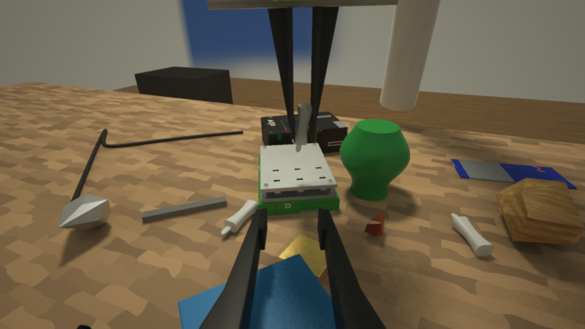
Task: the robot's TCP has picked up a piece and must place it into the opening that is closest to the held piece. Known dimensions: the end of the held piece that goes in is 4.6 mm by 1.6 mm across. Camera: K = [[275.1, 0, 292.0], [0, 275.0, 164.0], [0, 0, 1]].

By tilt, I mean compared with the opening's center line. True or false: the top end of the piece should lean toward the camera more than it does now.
False

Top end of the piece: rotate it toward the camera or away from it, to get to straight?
Away

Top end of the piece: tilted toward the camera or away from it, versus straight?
Toward

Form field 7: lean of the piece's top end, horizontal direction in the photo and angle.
Right, 9°

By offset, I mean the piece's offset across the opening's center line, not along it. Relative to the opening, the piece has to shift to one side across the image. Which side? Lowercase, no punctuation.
right

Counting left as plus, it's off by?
1.9 mm
